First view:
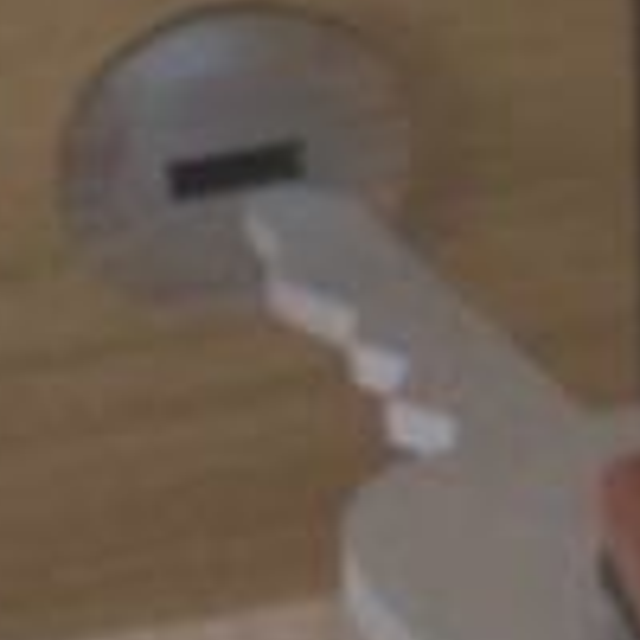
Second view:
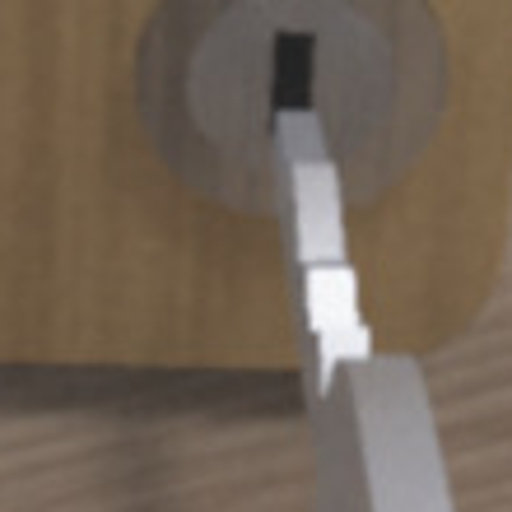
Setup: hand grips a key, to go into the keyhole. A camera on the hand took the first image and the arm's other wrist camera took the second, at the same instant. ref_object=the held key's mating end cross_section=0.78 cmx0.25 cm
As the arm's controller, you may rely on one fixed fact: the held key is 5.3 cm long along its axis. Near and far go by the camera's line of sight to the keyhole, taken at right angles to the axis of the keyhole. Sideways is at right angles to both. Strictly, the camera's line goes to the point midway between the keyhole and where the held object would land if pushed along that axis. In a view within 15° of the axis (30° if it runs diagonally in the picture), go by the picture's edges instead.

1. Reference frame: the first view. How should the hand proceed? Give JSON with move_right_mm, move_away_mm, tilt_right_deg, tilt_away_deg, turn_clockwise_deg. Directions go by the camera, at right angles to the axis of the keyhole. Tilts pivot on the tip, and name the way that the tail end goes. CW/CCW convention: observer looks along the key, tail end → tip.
{"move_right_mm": 0.0, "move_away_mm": 0.0, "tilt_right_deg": -5, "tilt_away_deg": 1, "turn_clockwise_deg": 0}
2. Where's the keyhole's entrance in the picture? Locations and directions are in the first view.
[235, 170]
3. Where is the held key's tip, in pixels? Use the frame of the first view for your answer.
[266, 211]
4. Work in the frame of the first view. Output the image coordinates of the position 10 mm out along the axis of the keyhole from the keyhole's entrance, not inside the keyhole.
[297, 253]
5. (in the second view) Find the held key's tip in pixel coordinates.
[295, 125]
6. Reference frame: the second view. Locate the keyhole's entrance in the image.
[291, 84]
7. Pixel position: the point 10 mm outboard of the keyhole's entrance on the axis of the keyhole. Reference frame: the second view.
[299, 169]
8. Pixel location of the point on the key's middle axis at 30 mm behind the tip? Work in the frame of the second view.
[353, 468]
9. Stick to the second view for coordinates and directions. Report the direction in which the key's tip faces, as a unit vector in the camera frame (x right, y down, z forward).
[-0.06, -0.47, 0.88]
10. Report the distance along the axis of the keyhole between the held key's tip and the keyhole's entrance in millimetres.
5.0 mm
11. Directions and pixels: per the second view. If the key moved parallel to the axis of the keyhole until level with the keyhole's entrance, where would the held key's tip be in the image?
[291, 84]
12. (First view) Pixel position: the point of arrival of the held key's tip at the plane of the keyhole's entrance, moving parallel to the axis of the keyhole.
[236, 170]
